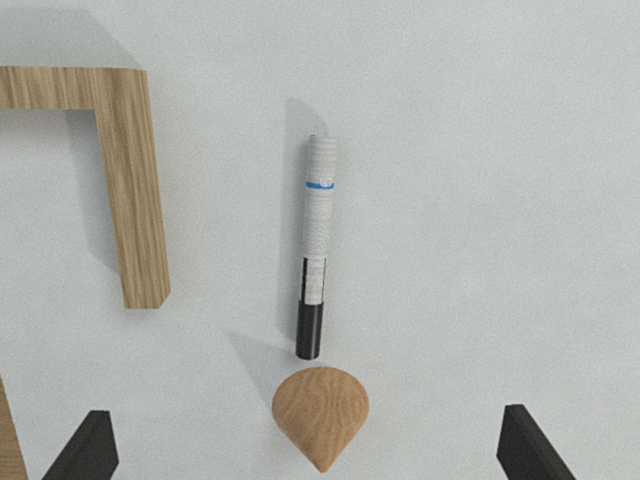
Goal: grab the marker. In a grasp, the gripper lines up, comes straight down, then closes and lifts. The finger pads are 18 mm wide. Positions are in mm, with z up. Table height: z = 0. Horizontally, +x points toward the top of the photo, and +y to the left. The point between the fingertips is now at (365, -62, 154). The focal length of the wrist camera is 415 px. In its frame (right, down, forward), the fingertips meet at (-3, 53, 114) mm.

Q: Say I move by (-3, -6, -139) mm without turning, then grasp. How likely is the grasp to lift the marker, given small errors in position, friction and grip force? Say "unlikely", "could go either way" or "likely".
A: unlikely
